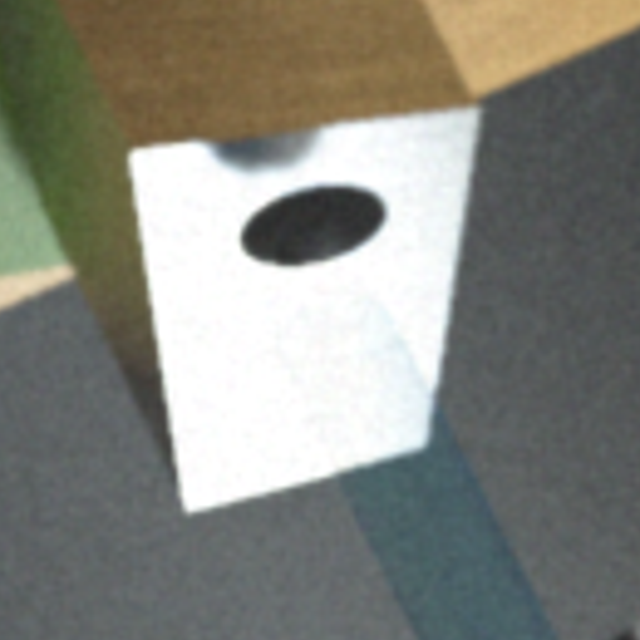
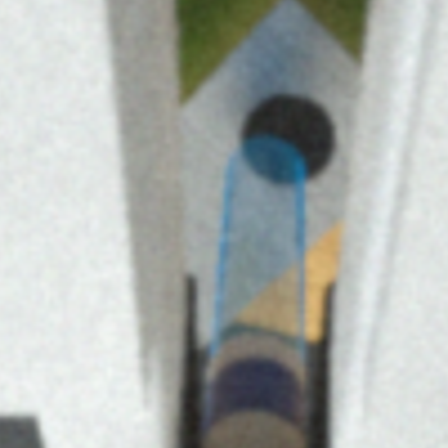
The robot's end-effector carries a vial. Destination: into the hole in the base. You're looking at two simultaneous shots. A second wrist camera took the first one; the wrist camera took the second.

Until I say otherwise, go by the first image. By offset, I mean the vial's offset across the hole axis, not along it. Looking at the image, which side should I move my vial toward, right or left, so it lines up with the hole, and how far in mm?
Right, 3 mm
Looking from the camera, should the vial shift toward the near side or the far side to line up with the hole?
Near side
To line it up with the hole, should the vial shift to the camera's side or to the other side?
the camera's side
